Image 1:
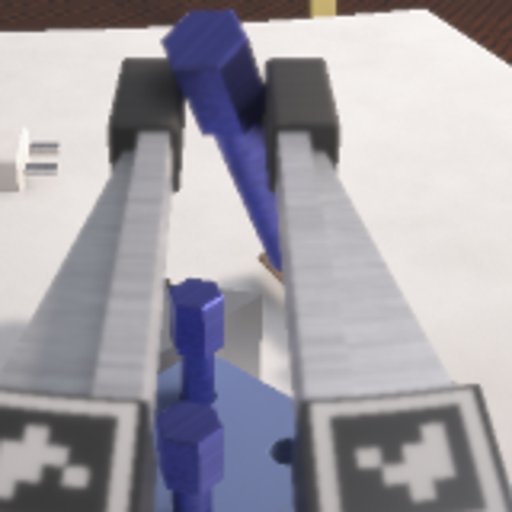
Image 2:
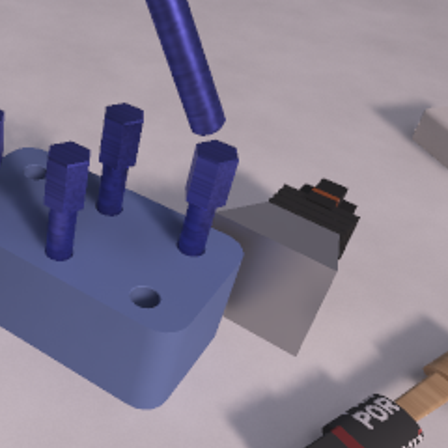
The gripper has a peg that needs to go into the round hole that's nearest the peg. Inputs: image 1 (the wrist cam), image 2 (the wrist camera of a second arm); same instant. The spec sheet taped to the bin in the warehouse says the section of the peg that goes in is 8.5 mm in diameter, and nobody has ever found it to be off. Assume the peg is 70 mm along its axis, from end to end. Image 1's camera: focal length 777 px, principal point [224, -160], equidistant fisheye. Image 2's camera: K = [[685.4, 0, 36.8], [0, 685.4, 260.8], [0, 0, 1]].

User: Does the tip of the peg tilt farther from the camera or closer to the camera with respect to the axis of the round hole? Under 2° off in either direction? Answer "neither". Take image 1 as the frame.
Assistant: Farther

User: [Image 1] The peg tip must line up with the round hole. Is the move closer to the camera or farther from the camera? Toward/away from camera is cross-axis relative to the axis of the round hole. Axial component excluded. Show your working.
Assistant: Image 1: tip at [289, 257], round hole at [288, 451]
Image 2: tip at [210, 129], round hole at [145, 296]
Let g be the gap along the axis, d the offset away from image 1's camera, and s the offset to the right in image 1
s ≈ -2.1 mm
In image 1 it looks 41.6 mm out along the axis: 0.65 g + 0.76 d + 0.01 s = 41.6
In image 2 it looks 6.1 mm across the axis (right is positive): 0.96 d + 0.28 s = 6.1
Solving: g = 55.9 mm, d = 7.0 mm
Answer: Closer

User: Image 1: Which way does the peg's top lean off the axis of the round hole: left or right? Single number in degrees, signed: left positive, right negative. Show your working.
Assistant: Tip at [289, 257]
50 mm back along its center line: [235, 120]
If it were straight, that would be at [297, 37]
The difference has a component of 54.5 px left
At about 5.78 px/mm, that's 54.5 / 5.78 = 9.4 mm
Its top leans asin(9.4 / 50) = 11° that way, so its tip points right
Answer: 11
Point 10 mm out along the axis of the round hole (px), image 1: [290, 425]
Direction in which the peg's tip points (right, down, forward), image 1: [0.24, 0.83, 0.51]
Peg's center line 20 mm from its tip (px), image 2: [184, 53]
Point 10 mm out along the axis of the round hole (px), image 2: [150, 272]
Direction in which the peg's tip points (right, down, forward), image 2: [0.41, 0.78, 0.46]
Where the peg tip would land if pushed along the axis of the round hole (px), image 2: [167, 292]
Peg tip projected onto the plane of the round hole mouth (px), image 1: [280, 430]

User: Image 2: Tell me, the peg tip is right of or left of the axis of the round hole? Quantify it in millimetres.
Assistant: 6.0 mm right

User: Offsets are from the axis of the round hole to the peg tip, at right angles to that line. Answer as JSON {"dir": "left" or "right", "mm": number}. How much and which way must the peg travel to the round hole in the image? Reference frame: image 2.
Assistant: {"dir": "left", "mm": 6.0}
